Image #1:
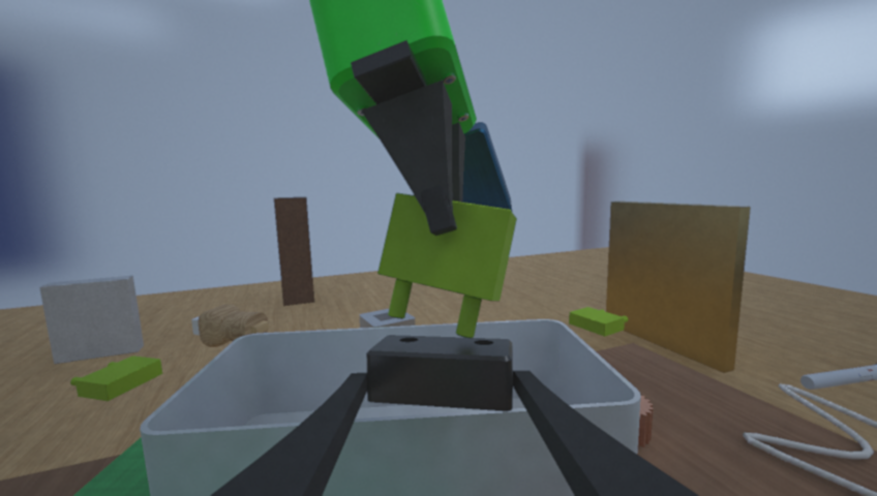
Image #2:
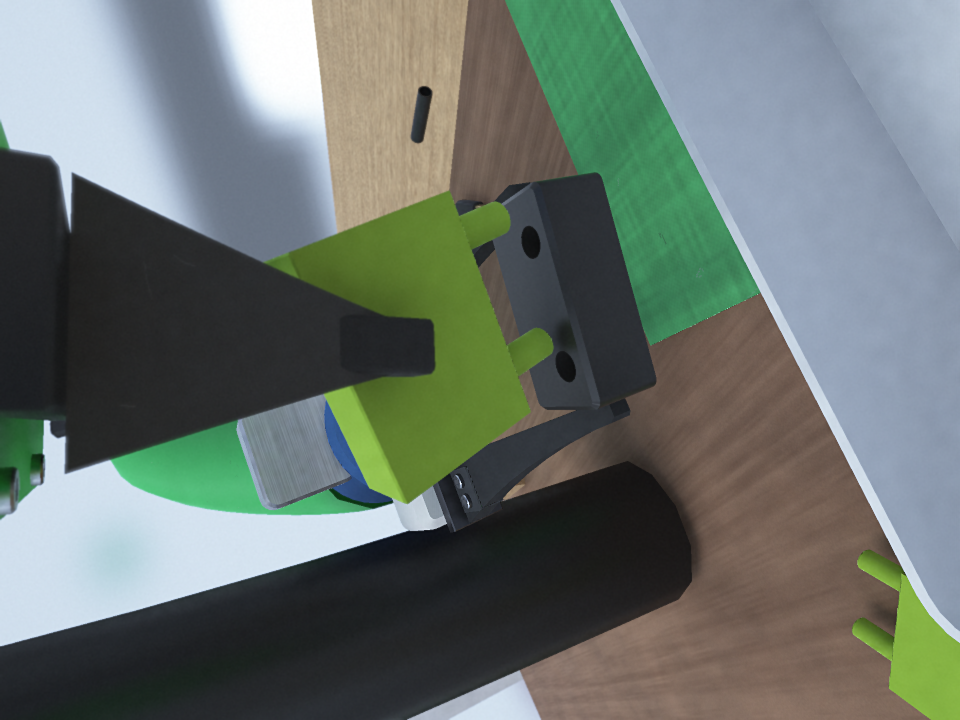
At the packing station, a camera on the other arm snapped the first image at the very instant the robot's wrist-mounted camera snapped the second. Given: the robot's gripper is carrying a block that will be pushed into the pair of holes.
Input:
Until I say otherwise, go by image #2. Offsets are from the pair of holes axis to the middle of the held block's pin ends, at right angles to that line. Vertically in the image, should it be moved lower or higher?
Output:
Lower
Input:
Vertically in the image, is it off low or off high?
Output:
High
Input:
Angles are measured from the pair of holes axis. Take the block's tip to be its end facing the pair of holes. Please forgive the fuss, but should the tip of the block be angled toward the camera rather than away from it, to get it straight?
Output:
Yes
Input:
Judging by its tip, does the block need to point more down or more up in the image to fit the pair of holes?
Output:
down
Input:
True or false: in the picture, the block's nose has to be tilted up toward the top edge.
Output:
False
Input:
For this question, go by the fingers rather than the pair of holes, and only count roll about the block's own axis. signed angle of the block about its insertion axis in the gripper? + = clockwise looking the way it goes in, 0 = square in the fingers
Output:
+8°
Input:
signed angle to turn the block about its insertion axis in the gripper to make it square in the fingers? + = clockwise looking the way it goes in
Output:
-8°
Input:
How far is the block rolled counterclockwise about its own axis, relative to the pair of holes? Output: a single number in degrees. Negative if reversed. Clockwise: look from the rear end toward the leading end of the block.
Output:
-10
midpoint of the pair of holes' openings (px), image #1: (445, 341)
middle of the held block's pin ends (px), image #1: (429, 326)
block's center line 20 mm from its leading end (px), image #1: (440, 276)
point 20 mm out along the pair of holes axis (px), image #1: (444, 289)
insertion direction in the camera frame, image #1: [0.02, 1.00, 0.04]
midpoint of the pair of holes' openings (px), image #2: (548, 304)
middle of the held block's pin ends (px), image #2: (522, 281)
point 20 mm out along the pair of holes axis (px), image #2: (471, 326)
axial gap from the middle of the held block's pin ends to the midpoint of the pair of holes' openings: 5 mm
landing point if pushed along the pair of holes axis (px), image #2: (541, 276)
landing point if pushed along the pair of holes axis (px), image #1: (429, 340)
